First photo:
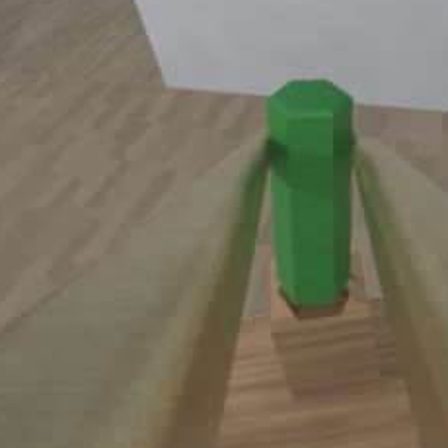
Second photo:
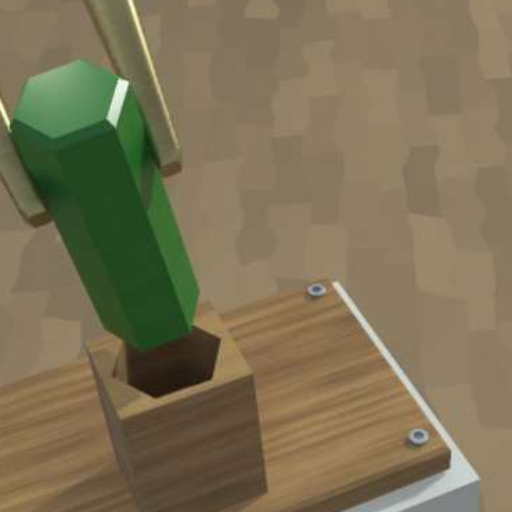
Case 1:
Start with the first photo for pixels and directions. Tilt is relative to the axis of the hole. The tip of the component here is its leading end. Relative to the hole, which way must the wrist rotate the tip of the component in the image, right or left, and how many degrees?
Right, 9 degrees
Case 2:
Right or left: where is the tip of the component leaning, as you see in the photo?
left
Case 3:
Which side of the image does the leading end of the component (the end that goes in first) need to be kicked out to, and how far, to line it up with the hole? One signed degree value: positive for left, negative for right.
-9°
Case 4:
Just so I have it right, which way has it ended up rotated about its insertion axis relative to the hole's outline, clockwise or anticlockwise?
Clockwise
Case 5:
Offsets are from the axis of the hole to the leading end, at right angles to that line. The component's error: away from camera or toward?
Toward the camera.
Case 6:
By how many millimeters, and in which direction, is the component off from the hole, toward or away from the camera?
4.3 mm toward the camera
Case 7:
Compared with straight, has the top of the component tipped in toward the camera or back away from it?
It has tipped 7 degrees back away from the camera.
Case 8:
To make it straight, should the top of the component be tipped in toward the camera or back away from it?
It should be tipped 7 degrees in toward the camera.
